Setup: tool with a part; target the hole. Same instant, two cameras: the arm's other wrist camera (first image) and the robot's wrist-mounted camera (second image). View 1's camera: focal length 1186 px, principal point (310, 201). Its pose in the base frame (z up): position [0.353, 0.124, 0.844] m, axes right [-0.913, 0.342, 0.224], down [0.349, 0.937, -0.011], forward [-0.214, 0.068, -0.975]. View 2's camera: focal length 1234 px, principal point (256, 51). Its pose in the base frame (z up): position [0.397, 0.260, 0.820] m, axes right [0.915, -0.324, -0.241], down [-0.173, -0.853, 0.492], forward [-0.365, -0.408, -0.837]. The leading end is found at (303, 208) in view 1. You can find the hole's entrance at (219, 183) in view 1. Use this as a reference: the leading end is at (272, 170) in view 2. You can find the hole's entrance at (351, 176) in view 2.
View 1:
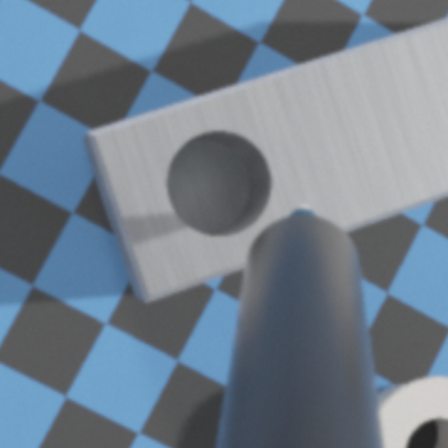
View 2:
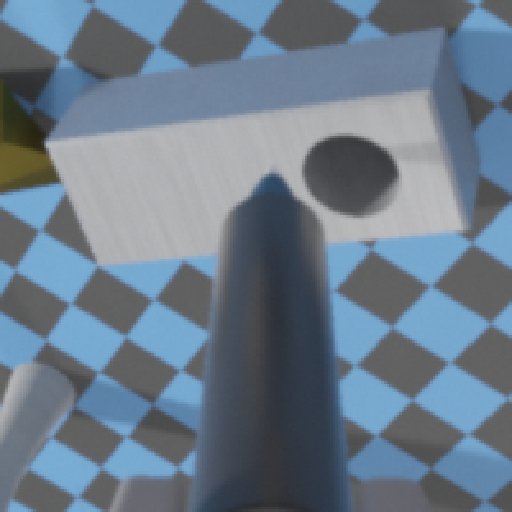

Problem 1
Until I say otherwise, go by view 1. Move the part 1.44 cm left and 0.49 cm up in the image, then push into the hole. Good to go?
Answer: No. Tilt the part's back end 12.3 degrees right and 16.0 degrees up in the image, pivoting on its leading end. Then make that move, and push it straight in.
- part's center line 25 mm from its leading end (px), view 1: (302, 249)
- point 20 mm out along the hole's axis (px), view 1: (236, 180)
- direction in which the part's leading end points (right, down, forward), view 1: [0.00, -0.26, 0.96]
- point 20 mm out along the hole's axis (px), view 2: (332, 237)
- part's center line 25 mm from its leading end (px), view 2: (272, 219)
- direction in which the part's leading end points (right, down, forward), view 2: [0.01, -0.25, 0.97]
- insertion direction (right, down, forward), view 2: [0.24, -0.49, 0.84]
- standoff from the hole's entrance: 0.85 cm
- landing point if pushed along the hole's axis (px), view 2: (282, 145)
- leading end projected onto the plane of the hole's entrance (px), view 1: (293, 209)
